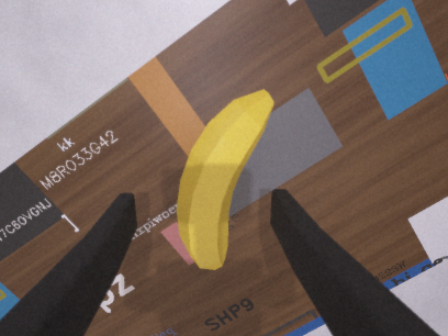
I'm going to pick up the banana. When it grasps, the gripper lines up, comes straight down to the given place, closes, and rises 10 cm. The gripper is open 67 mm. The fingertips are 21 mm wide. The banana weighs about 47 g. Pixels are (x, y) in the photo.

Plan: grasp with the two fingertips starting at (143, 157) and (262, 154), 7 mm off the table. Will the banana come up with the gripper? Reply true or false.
true
